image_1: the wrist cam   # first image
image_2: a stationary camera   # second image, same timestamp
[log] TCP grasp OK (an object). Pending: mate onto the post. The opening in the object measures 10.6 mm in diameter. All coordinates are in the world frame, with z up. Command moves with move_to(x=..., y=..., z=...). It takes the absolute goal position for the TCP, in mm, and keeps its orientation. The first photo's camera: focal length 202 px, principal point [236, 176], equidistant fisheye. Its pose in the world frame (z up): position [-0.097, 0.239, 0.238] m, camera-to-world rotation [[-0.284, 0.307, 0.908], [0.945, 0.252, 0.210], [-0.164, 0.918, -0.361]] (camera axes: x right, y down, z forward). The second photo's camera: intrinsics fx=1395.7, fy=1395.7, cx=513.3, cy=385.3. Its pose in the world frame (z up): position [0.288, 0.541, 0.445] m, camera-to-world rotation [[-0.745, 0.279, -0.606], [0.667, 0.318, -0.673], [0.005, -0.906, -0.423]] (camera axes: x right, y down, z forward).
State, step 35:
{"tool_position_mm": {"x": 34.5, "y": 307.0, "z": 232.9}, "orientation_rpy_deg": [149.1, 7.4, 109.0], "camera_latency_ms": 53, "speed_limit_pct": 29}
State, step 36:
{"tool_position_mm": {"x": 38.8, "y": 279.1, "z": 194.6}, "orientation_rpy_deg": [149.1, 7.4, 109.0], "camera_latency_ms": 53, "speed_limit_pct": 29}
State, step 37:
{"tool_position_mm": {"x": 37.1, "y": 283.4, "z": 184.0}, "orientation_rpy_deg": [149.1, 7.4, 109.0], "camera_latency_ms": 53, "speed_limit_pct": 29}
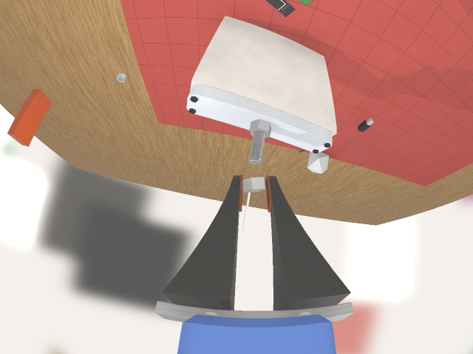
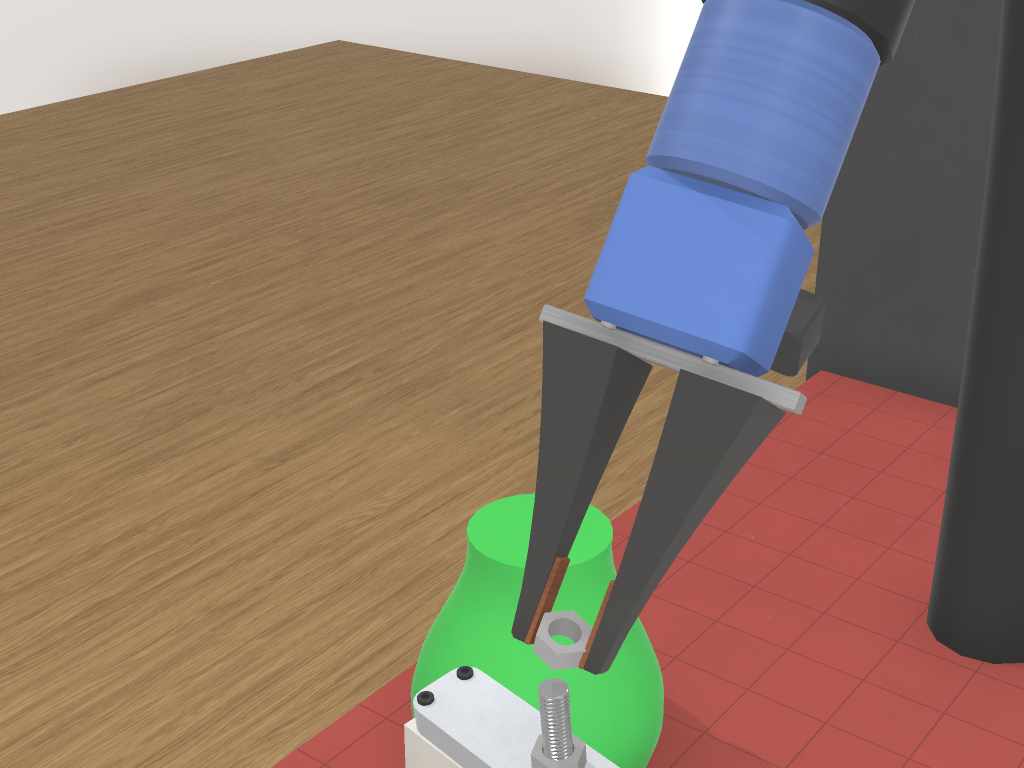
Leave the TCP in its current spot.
move_to(x=37.1, y=283.4, z=184.0)

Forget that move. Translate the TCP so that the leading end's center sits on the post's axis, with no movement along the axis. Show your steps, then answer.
Now at {"x": 37.1, "y": 283.4, "z": 184.0}
Move by {"x": 3.6, "y": -0.8, "z": -0.4}
x: 37.1 + 3.6 = 40.7
y: 283.4 - 0.8 = 282.6
z: 184.0 - 0.4 = 183.6
=> move_to(x=40.7, y=282.6, z=183.6)

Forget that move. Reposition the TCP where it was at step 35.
move_to(x=34.5, y=307.0, z=232.9)
